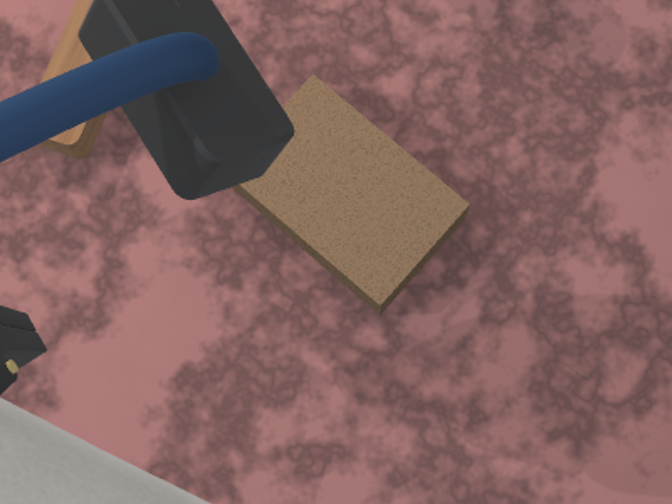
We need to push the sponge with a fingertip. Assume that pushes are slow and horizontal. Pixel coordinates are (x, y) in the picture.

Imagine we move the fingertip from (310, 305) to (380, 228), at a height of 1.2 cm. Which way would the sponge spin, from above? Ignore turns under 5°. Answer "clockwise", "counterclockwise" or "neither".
counterclockwise
